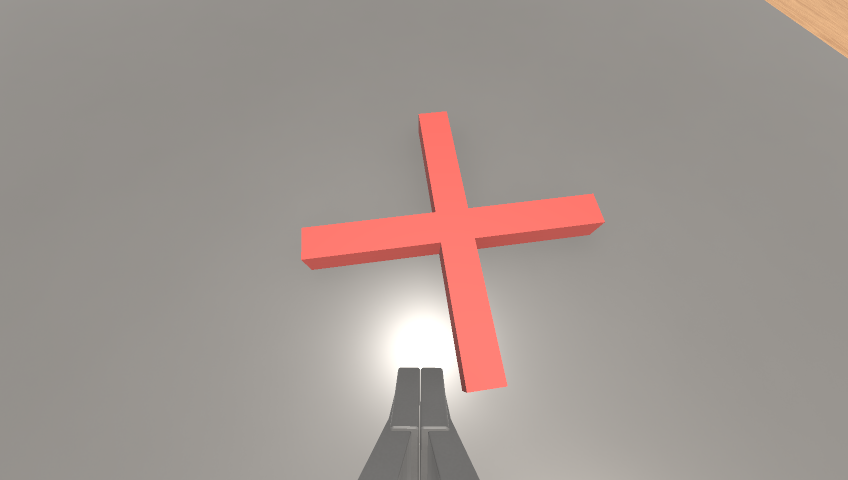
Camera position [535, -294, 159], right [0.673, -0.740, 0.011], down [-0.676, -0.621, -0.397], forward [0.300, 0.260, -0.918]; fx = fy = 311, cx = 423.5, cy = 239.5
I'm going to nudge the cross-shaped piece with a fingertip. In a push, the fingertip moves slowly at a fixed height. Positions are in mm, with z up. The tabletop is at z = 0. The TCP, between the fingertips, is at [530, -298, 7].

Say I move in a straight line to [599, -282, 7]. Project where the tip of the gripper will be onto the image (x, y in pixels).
[486, 258]

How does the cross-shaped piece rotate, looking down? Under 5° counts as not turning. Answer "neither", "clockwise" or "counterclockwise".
counterclockwise

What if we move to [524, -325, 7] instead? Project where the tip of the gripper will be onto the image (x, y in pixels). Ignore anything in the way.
[458, 449]
